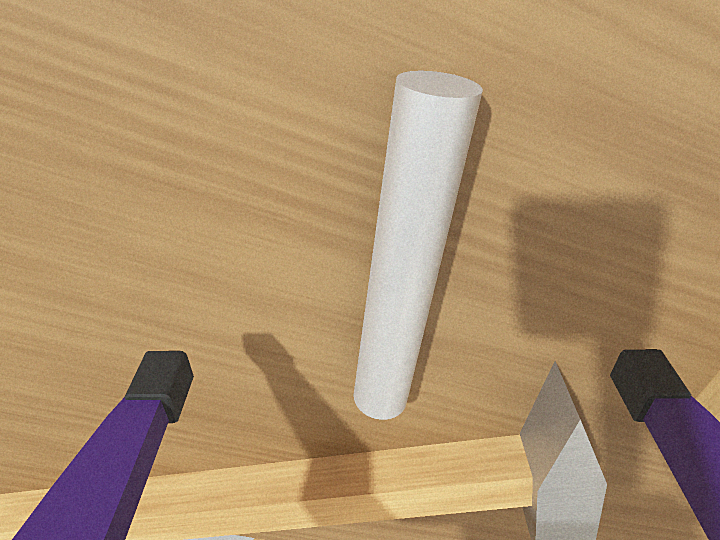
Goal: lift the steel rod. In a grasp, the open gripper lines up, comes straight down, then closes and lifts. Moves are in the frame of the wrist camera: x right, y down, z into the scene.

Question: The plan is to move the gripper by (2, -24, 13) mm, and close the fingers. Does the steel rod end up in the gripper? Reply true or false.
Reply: true

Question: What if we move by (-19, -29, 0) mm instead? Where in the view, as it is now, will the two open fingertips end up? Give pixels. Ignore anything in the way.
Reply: (116, 249) and (539, 247)

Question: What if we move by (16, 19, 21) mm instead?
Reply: (270, 414) and (631, 413)

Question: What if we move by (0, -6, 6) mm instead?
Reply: (199, 337) and (601, 335)

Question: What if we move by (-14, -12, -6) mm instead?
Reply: (122, 318) and (567, 316)

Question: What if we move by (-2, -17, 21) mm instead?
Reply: (210, 294) and (570, 293)
